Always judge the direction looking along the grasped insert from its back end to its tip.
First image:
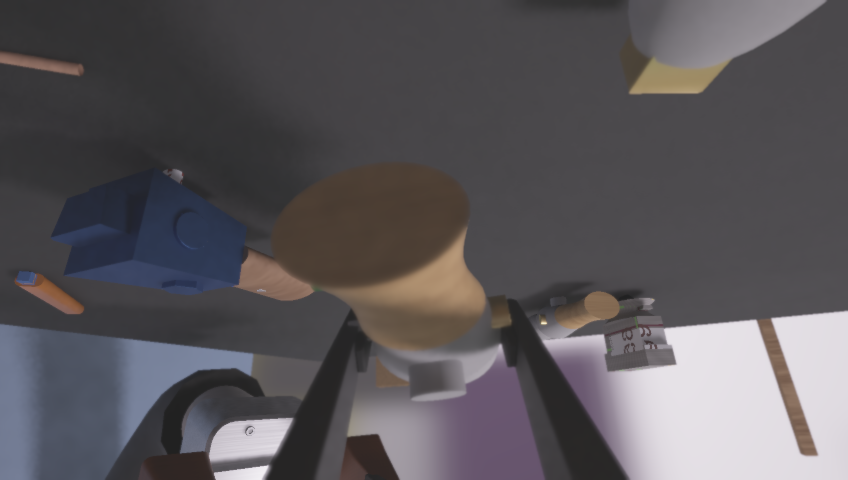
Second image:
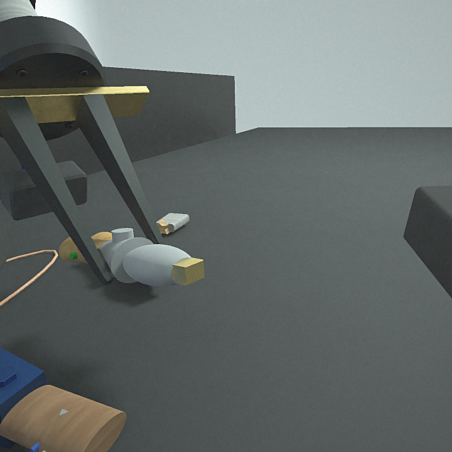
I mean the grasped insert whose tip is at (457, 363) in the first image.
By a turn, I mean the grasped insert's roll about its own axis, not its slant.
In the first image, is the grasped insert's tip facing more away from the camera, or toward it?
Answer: Away
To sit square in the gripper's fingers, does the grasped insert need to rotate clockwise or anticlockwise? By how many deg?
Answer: Clockwise, 4°
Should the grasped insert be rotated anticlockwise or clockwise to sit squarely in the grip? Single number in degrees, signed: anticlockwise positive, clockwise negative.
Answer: -4
